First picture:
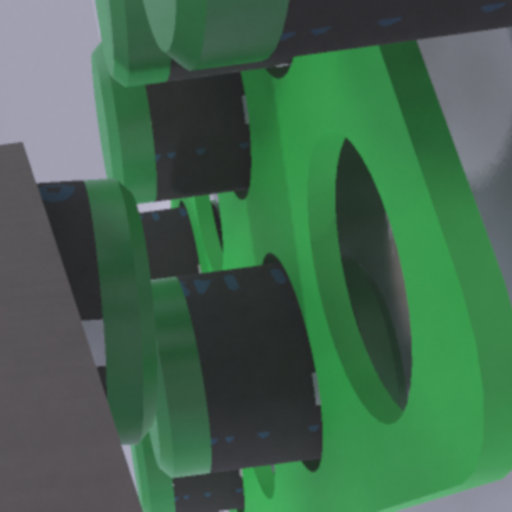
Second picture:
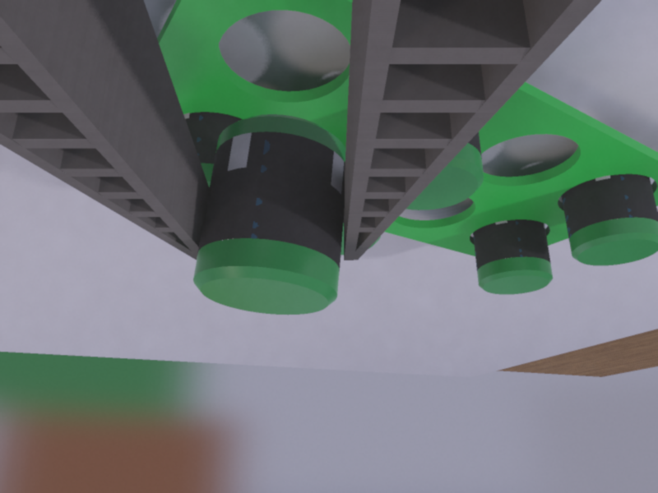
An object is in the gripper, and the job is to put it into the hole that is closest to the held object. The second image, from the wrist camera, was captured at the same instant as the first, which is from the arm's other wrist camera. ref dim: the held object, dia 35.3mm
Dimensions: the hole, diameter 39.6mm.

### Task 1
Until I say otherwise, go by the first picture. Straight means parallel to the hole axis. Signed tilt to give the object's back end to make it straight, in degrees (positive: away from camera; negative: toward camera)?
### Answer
+3°
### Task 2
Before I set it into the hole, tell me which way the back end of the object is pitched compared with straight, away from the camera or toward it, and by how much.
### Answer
Toward the camera by 3°
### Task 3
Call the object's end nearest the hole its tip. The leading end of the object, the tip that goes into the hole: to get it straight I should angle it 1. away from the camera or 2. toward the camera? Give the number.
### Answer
2
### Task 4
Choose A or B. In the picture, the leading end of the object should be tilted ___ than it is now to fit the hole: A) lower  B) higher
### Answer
B
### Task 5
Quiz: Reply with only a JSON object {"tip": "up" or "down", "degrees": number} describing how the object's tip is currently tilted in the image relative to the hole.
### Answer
{"tip": "down", "degrees": 4}
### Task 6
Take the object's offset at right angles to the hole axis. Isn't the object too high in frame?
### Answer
No
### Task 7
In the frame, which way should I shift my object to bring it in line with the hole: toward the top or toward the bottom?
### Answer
top
